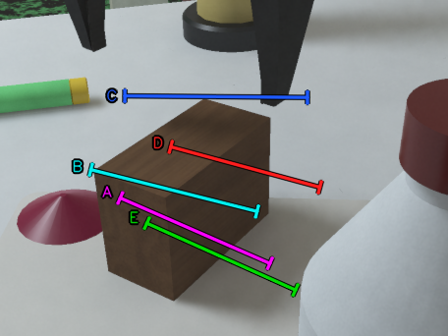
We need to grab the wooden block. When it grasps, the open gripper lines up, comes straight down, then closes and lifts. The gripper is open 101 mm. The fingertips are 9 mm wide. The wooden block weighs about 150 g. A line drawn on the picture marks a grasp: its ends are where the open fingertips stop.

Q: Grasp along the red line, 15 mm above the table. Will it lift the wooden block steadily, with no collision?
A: No
